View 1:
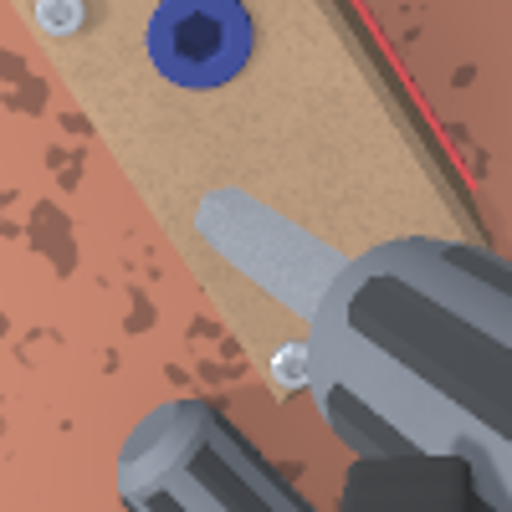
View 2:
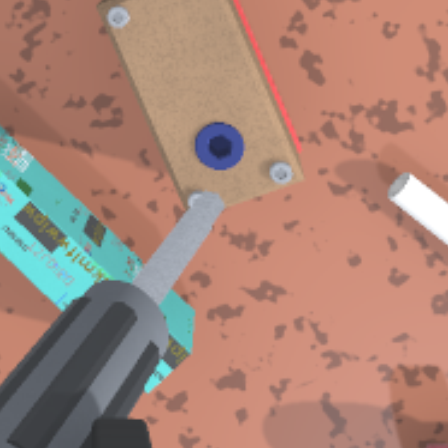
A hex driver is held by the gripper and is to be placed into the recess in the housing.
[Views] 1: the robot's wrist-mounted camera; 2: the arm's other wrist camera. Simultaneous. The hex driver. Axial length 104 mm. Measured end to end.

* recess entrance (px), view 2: (219, 147)
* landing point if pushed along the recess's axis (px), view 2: (215, 136)
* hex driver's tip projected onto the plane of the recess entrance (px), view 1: (212, 59)
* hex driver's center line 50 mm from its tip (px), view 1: (392, 334)
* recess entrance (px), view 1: (200, 39)
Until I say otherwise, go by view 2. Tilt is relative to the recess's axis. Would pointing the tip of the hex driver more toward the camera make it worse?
Yes
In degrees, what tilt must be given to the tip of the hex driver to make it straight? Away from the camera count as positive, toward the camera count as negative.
+7°
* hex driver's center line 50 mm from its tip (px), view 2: (130, 314)
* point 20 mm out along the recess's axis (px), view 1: (202, 85)
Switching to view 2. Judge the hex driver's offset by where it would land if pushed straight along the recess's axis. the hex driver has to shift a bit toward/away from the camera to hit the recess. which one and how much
away, 3.2 mm
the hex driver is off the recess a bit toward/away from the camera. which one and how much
toward, 3.2 mm
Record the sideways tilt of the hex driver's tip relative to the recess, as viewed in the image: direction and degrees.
Right, 17°
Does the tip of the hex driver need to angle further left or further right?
Further left
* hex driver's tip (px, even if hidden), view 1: (222, 215)
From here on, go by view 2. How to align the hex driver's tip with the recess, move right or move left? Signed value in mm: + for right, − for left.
1.3
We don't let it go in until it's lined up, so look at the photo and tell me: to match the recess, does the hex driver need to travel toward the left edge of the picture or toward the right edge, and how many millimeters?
Toward the right edge, 1.3 mm
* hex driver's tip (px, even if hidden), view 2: (211, 202)
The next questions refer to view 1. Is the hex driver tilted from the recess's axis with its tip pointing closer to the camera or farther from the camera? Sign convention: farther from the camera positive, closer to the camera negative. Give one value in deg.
8
